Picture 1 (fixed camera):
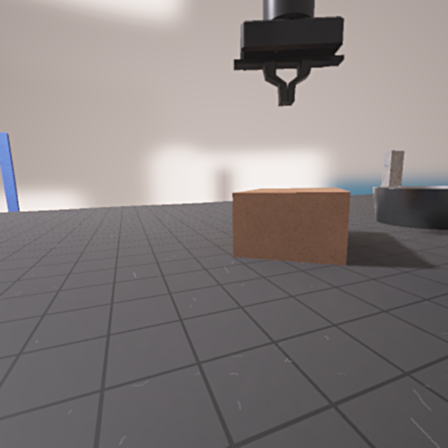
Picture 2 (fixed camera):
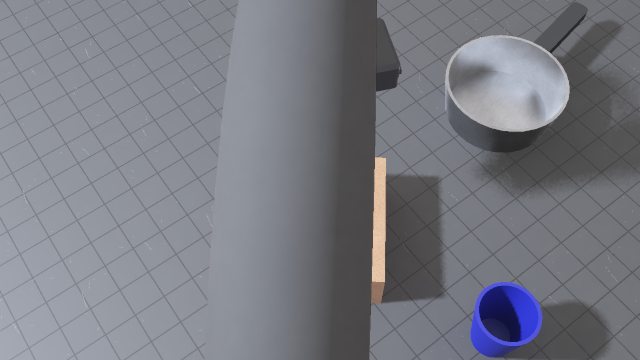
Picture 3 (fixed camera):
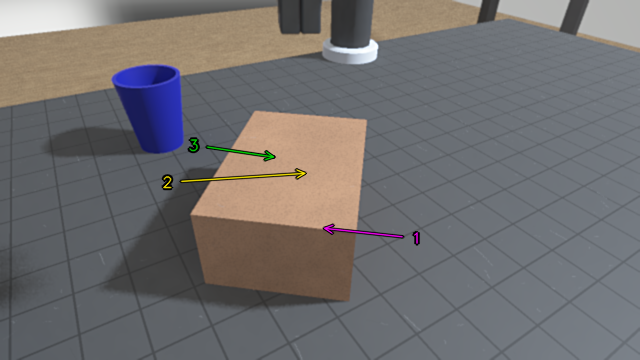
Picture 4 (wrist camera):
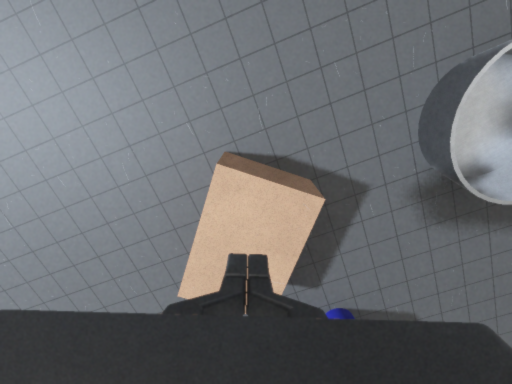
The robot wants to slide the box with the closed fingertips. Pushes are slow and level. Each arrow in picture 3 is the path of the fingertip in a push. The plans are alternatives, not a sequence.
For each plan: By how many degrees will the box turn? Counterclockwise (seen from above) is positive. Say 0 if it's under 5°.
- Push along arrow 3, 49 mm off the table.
-10
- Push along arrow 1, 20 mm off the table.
-24
